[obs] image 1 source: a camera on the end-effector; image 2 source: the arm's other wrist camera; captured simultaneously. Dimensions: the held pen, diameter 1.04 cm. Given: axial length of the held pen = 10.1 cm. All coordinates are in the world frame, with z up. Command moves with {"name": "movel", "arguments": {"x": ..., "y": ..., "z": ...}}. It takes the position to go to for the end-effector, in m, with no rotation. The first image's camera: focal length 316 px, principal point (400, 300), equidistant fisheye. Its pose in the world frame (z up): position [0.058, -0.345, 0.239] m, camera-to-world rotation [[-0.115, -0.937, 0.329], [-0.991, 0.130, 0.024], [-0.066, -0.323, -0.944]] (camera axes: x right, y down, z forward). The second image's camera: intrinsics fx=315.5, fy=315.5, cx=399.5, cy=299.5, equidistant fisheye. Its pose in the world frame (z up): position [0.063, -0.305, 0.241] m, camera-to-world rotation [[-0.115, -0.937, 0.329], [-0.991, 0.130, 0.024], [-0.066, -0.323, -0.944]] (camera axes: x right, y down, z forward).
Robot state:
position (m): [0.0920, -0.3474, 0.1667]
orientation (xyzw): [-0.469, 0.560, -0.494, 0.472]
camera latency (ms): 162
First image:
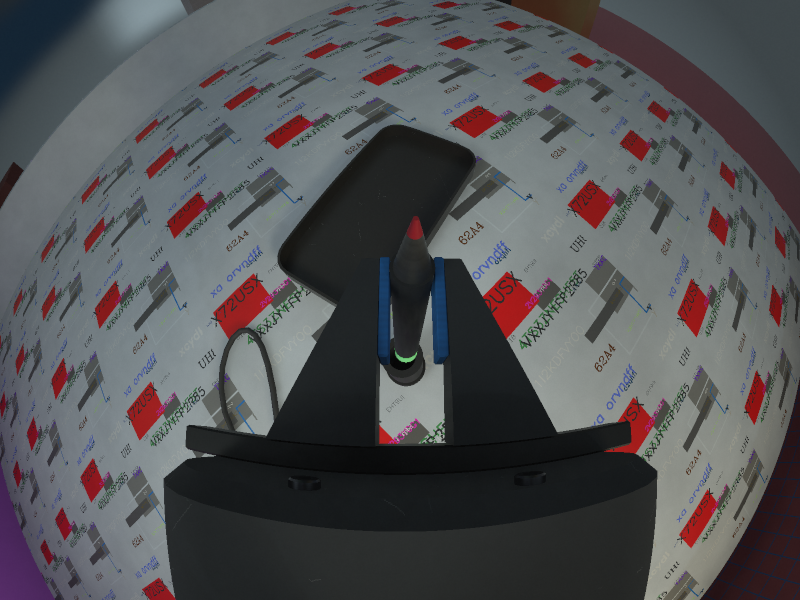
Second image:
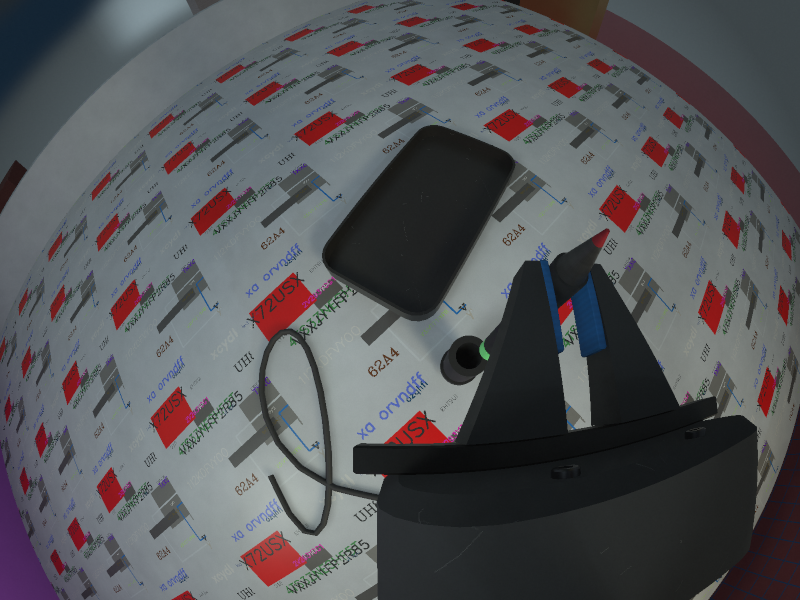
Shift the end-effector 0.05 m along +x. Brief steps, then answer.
Now at [0.0920, -0.3474, 0.1667]
Move by [0.0500, 0.0000, 0.0000]
x: 0.0920 + 0.0500 = 0.1420
y: -0.3474 + 0.0000 = -0.3474
z: 0.1667 + 0.0000 = 0.1667
So: {"name": "movel", "arguments": {"x": 0.1420, "y": -0.3474, "z": 0.1667}}
